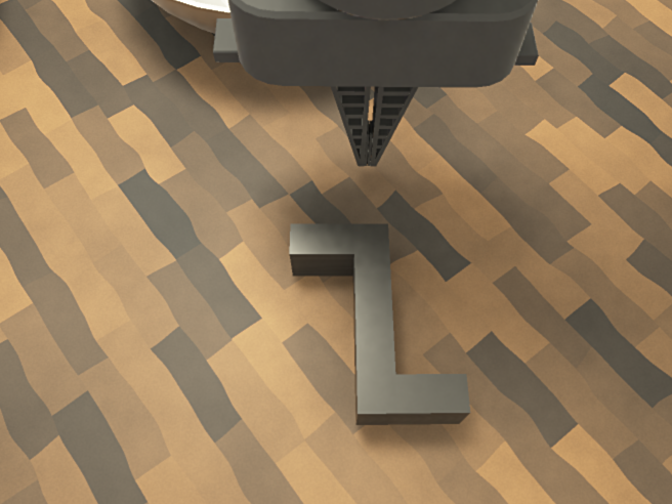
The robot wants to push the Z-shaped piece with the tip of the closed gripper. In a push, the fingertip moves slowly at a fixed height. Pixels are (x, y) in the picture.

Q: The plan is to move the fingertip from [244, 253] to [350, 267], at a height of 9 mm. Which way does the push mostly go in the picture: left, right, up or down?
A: right

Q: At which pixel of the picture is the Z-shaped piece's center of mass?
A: [372, 320]

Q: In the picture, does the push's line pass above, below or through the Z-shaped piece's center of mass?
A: Above it

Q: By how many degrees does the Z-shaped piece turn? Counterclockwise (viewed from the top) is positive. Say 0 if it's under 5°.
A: -20
